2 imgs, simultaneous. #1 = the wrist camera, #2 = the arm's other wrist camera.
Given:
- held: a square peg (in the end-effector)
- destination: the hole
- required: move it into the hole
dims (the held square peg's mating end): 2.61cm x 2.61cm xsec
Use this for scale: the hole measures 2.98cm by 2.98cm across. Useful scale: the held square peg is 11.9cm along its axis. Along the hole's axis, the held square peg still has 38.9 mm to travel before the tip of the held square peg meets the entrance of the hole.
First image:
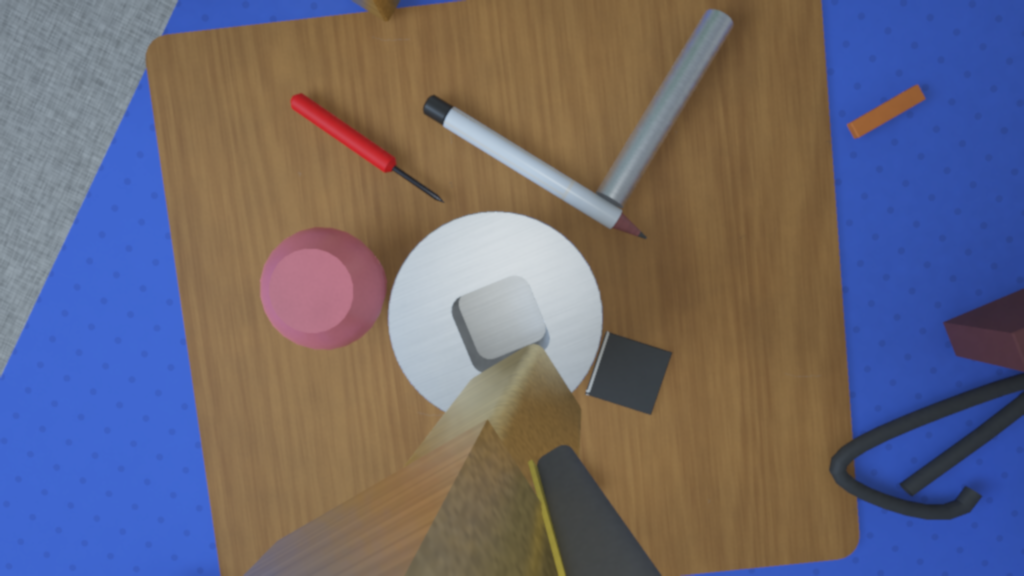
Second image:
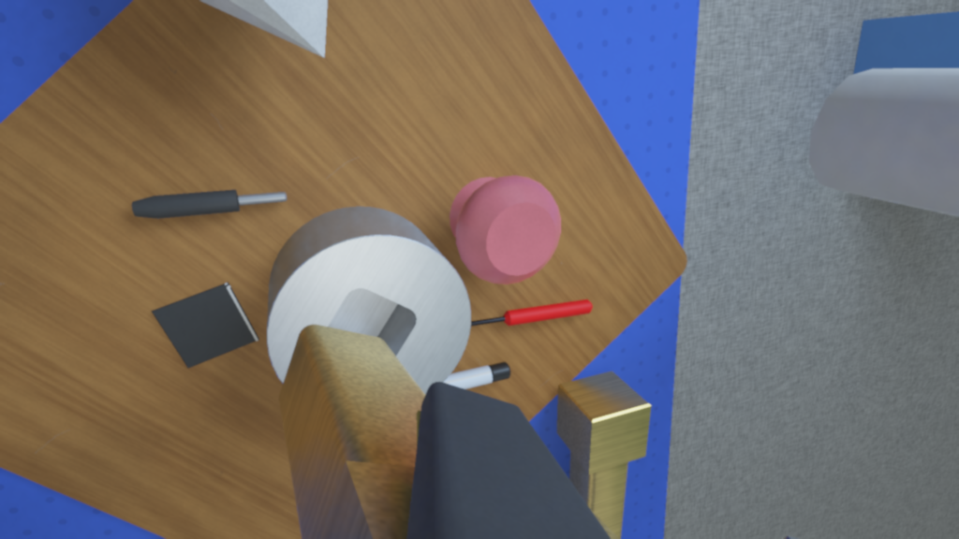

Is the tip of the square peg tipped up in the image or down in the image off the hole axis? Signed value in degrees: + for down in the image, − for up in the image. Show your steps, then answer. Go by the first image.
Tip at (524, 399)
50 mm back along its center line: (493, 480)
If it were straight, that would be at (528, 466)
The difference has a component of 14.8 px down in the image
At about 4.95 px/mm, that's 14.8 / 4.95 = 3.0 mm
Its tail end leans asin(3.0 / 50) = 3° that way, so its tip points up in the image
Answer: -3
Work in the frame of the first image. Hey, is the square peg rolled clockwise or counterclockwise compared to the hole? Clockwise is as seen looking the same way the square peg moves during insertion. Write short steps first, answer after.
Across its tip, its midline runs from (502, 364) to (546, 433)
Matched to the hole, that would run from (508, 361) to (539, 436)
So it's rolled about 10° counterclockwise
Answer: Counterclockwise
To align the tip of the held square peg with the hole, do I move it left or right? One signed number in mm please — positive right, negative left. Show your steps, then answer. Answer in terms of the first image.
Tip at (524, 399), hole at (500, 324)
Gap along the axis ≈ 38.9 mm
Pushed straight in, it lands at (522, 370)
Its miss has a component of 21.6 px right
Scale that way ≈ 2.79 px/mm
Offset = 21.6 / 2.79 = 7.7 mm
Answer: -7.7
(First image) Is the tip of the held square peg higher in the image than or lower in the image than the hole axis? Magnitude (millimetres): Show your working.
Tip at (524, 399), hole at (500, 324)
Gap along the axis ≈ 38.9 mm
Pushed straight in, it lands at (522, 370)
Its miss has a component of 45.6 px down in the image
Scale that way ≈ 2.76 px/mm
Offset = 45.6 / 2.76 = 16.5 mm
Answer: Lower, 16.5 mm
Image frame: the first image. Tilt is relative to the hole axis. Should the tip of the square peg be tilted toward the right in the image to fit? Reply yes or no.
no
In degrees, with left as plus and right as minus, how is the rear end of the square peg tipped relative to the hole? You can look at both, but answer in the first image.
+8°
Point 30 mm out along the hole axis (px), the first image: (498, 337)
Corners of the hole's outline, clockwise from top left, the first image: (446, 301), (523, 270), (554, 347), (478, 378)
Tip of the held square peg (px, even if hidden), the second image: (333, 371)
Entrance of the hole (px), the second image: (369, 332)
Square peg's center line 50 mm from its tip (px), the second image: (373, 462)
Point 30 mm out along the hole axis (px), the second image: (383, 373)
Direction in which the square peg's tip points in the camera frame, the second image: [-0.42, -0.21, 0.88]
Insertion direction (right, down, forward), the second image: [-0.34, -0.34, 0.88]
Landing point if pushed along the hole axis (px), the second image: (323, 315)
